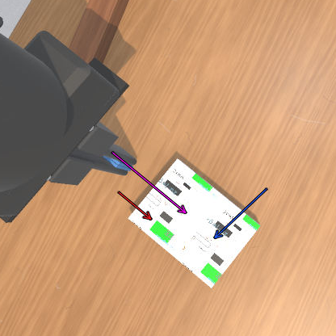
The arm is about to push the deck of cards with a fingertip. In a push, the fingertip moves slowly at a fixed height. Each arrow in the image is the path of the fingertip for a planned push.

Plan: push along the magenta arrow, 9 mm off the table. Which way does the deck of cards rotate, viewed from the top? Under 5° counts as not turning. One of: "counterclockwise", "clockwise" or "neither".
neither
